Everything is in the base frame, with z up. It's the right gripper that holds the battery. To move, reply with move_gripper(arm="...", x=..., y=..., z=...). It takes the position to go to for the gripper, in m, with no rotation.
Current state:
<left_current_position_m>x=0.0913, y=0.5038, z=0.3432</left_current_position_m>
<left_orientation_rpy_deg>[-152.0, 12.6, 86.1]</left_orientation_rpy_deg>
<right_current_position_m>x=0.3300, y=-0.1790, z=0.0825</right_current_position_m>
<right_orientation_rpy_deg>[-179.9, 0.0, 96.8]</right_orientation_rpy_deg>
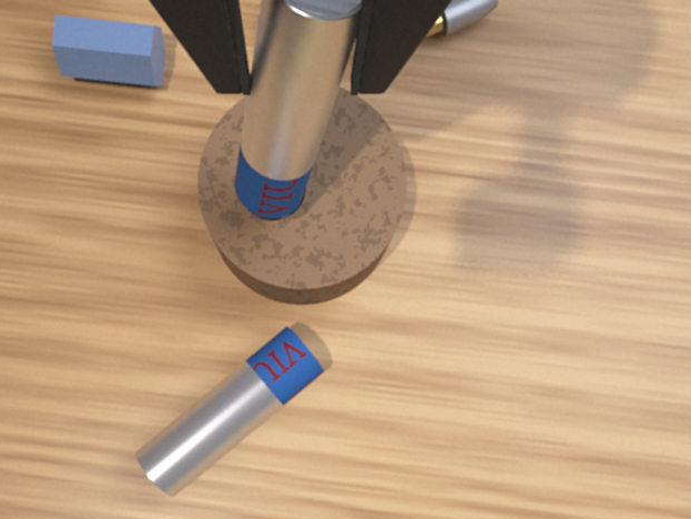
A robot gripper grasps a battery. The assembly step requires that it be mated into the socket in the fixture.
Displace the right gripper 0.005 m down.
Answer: move_gripper(arm="right", x=0.3300, y=-0.1790, z=0.0775)
